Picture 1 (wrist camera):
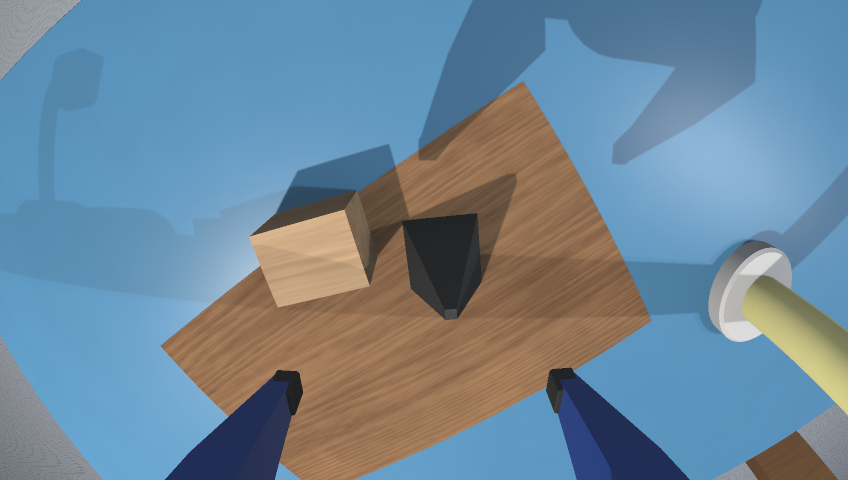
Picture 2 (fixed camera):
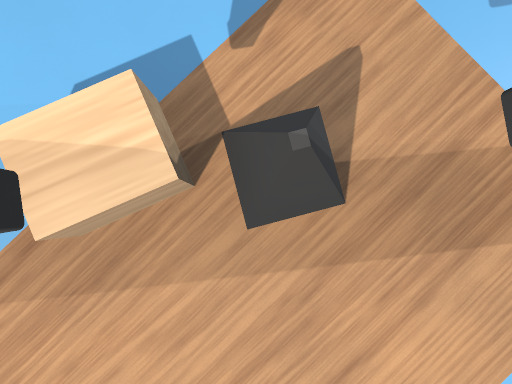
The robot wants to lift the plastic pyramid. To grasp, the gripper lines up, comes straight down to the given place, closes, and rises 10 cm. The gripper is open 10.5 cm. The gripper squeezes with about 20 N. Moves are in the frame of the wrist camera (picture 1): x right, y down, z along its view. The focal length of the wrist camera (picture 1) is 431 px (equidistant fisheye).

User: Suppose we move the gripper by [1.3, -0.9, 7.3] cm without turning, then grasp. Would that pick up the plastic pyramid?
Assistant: No.
